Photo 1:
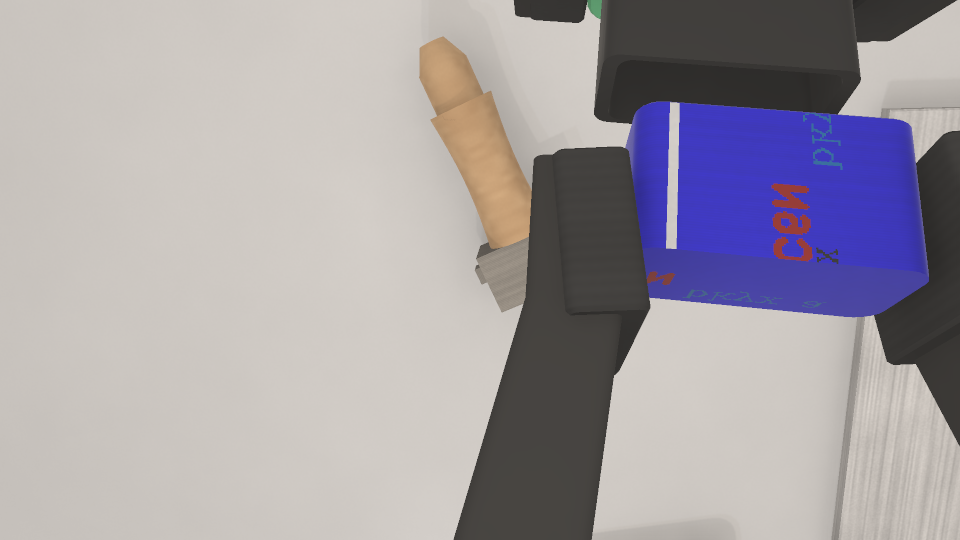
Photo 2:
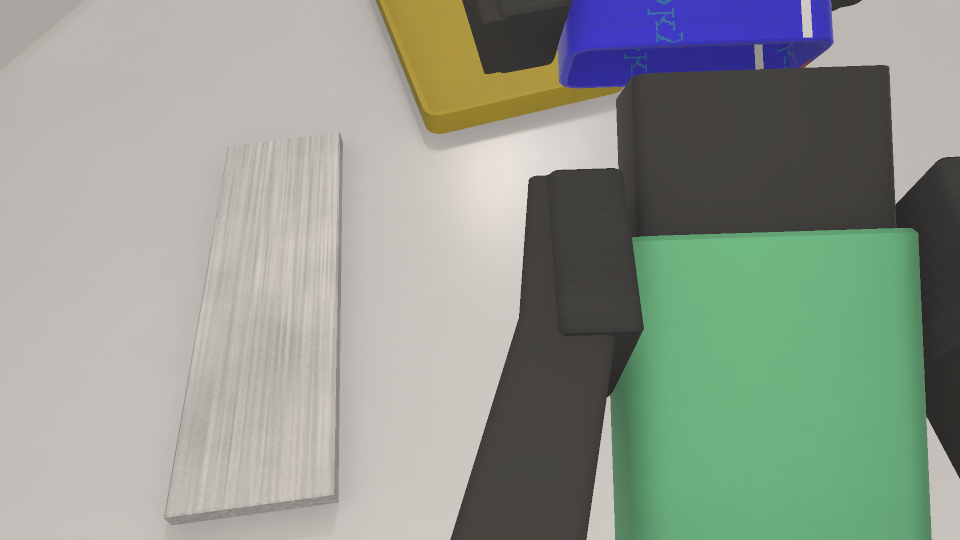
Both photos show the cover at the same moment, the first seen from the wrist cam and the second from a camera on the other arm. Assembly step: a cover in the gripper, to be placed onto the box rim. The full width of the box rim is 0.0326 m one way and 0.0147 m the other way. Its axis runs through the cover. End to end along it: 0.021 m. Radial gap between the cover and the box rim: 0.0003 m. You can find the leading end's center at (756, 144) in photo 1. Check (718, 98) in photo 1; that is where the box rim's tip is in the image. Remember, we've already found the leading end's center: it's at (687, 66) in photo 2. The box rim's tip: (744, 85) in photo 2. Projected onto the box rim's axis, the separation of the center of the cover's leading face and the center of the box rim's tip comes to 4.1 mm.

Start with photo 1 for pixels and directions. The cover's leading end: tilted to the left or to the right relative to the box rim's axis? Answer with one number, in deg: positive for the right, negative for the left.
1

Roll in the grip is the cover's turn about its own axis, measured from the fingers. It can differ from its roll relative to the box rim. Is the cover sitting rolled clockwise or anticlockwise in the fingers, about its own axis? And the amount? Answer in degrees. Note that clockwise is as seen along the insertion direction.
0 deg

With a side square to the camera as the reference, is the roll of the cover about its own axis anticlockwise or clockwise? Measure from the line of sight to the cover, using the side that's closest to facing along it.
clockwise

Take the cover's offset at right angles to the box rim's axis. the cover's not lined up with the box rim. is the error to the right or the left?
to the right

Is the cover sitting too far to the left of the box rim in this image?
No

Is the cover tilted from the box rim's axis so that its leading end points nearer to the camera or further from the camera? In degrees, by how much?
nearer, 2 deg

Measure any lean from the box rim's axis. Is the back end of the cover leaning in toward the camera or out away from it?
away

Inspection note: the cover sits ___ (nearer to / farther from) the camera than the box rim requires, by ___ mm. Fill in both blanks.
Farther from, 5.8 mm

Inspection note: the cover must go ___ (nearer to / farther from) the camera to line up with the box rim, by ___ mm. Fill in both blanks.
Nearer to, 5.8 mm

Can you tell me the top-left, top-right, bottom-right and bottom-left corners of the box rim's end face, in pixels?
(604, 53), (867, 72), (820, 138), (592, 120)

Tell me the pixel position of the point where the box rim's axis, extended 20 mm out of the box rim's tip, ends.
(720, 229)

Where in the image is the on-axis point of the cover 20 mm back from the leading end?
(760, 278)

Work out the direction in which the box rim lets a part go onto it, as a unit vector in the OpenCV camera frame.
[0.12, -0.91, 0.39]

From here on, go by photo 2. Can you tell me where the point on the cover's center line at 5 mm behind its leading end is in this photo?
(686, 31)

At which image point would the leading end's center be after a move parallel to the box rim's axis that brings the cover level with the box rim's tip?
(688, 95)

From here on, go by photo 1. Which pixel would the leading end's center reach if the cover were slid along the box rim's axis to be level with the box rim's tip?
(755, 120)

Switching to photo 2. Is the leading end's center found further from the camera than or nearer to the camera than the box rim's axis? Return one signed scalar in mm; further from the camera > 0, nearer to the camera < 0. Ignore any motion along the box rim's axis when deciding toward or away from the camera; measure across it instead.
2.0

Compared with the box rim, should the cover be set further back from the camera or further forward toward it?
Further forward

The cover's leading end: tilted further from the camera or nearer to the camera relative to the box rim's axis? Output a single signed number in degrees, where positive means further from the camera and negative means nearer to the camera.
-2

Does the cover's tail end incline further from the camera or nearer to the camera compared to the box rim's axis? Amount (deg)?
further, 2 deg
